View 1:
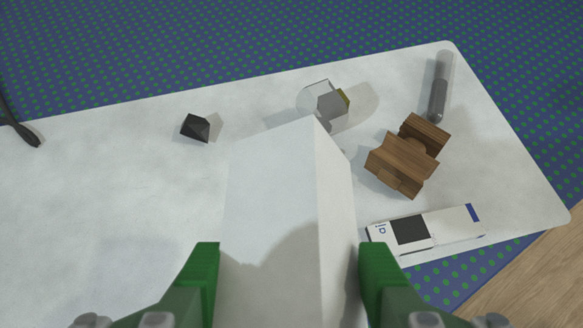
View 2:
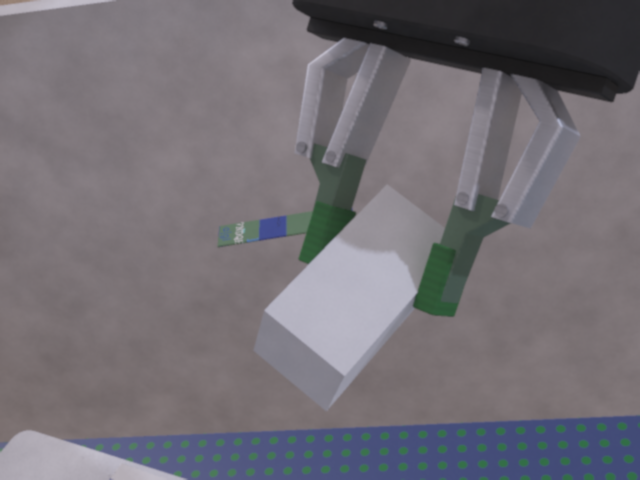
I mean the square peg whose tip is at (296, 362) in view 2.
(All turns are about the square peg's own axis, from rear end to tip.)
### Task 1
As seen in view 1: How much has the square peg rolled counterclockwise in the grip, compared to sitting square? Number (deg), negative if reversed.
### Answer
29
